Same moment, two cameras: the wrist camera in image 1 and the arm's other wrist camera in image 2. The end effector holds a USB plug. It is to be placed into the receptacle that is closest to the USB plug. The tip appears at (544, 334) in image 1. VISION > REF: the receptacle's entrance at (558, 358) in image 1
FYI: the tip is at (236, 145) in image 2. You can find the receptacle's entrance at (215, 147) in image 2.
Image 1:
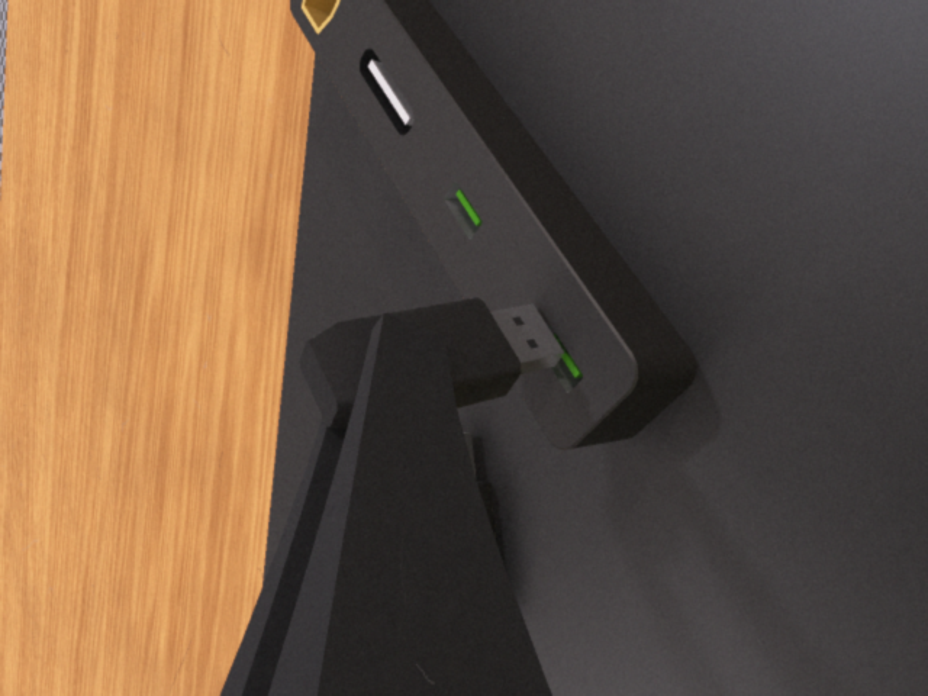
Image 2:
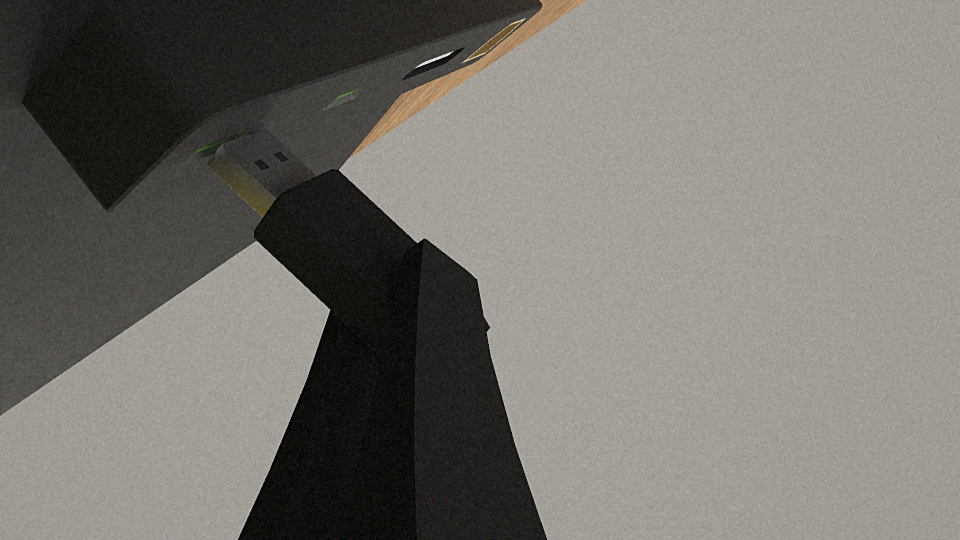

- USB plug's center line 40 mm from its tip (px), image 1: (353, 376)
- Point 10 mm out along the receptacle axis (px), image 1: (521, 360)
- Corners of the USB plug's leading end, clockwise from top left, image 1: (533, 302), (565, 352), (555, 366), (524, 317)
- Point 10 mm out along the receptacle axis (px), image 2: (257, 203)
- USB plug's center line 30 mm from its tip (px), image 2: (382, 282)
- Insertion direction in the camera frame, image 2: [-0.59, -0.80, -0.08]
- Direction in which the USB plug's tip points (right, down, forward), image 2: [-0.73, -0.68, 0.04]
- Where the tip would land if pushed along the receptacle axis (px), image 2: (233, 142)
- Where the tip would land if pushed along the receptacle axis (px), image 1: (546, 334)
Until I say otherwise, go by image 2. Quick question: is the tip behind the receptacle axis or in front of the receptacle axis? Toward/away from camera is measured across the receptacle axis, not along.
Behind
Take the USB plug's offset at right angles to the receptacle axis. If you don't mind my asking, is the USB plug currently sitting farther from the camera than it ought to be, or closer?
farther
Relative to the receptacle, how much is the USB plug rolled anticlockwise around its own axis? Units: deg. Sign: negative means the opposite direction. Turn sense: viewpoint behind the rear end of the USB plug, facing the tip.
-1
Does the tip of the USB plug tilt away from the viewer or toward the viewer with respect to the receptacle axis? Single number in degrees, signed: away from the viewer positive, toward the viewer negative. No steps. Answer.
8
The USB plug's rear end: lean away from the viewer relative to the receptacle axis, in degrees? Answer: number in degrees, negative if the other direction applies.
-8
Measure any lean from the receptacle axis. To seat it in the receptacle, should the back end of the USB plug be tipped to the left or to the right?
left
